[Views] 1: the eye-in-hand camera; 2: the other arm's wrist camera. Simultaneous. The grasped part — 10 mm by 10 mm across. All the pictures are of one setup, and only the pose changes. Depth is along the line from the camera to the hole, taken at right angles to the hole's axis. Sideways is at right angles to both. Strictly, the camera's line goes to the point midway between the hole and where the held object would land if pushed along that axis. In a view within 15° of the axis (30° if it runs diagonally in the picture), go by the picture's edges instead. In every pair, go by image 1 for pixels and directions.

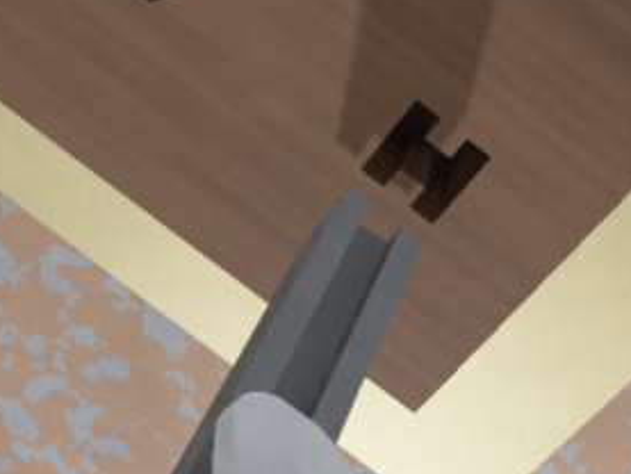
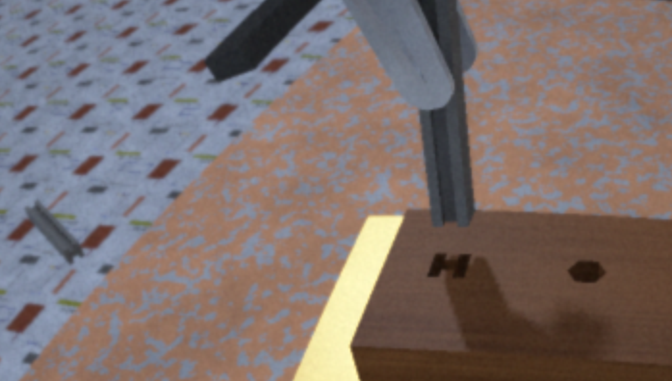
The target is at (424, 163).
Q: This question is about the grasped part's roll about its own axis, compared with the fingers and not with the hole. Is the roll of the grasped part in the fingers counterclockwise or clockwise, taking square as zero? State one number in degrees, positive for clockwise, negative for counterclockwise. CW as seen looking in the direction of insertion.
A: -10.7
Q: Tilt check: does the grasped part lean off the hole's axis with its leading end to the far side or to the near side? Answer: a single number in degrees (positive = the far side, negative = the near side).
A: -9.7
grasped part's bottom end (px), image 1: (361, 244)

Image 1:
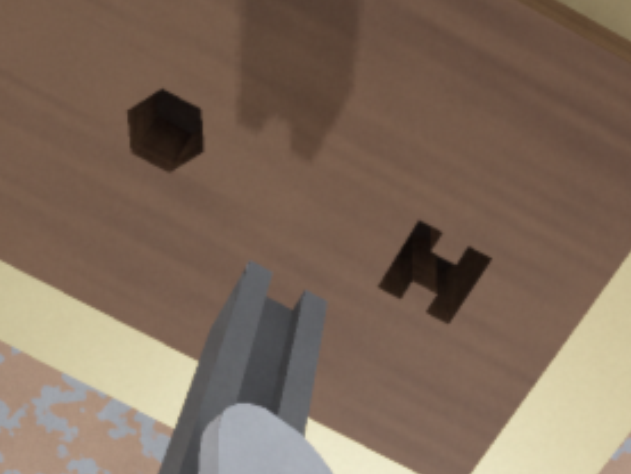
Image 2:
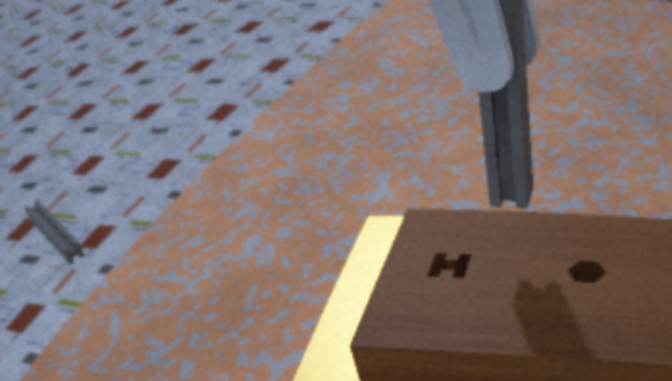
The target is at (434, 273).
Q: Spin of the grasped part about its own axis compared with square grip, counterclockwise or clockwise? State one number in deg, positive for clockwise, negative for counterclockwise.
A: -15.9
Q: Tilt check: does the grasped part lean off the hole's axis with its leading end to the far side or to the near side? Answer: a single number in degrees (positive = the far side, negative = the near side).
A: 0.0
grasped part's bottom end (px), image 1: (268, 315)

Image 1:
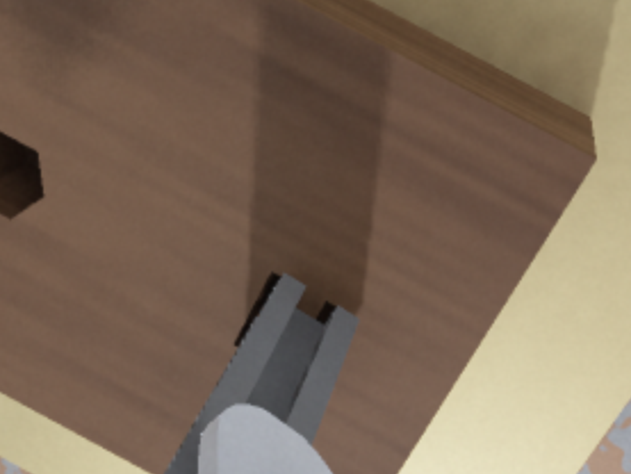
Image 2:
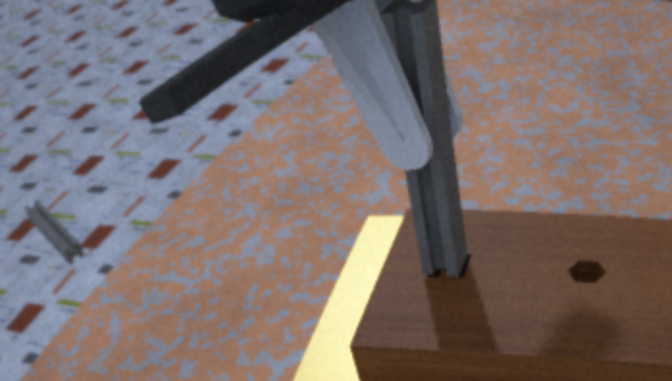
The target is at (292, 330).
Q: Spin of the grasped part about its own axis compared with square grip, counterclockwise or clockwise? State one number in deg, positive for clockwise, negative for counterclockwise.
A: -15.0
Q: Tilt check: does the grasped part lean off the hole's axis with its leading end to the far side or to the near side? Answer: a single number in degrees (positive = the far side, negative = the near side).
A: 0.0
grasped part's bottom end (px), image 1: (300, 329)

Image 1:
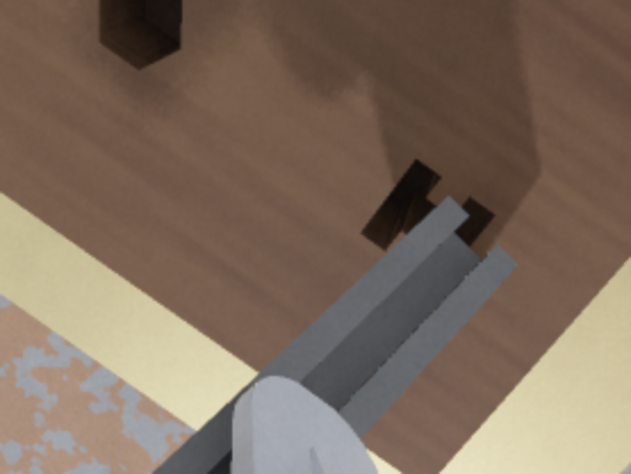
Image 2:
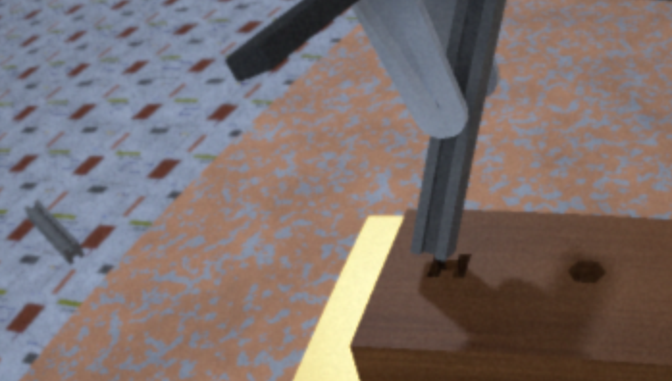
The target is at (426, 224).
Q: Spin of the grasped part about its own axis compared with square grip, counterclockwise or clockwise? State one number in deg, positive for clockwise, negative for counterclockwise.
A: -4.3
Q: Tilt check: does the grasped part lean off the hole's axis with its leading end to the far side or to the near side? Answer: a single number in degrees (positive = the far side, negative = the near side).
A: -16.6
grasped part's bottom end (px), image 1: (455, 256)

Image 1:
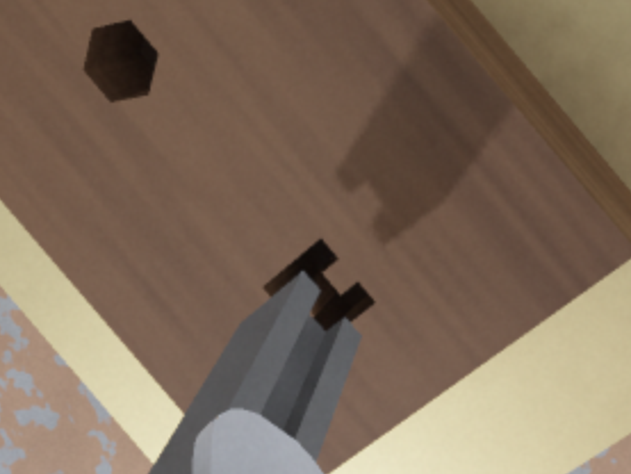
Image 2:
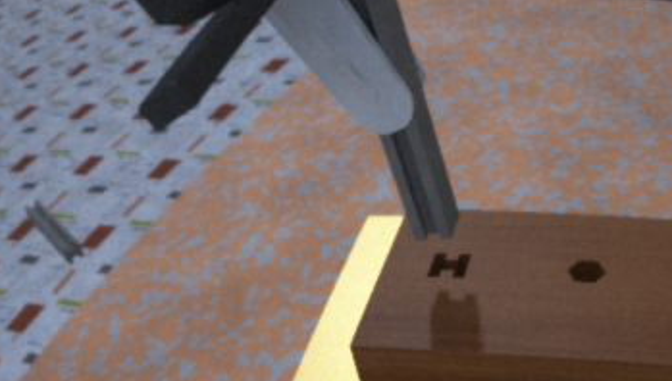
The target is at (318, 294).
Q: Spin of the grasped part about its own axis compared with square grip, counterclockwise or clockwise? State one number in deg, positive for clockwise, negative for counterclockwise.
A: 2.3
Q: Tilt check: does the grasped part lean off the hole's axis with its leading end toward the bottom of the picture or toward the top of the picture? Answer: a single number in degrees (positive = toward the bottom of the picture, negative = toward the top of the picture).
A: -2.3
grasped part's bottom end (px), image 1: (300, 329)
